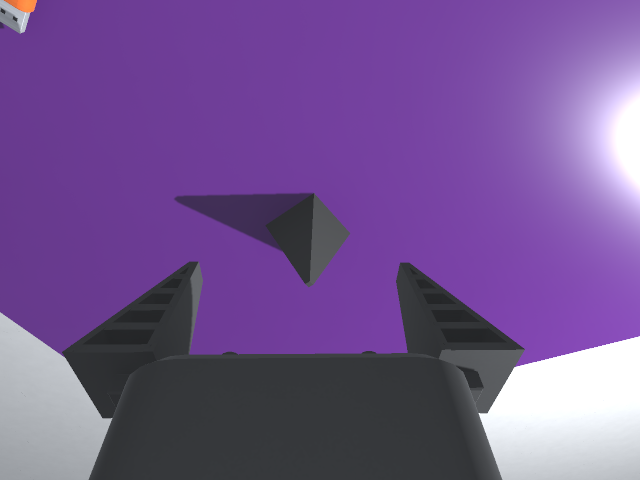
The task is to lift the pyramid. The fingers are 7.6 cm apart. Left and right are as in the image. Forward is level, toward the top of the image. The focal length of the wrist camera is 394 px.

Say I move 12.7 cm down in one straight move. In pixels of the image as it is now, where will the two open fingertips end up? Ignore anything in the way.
(241, 133) and (360, 136)

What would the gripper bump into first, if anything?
The table
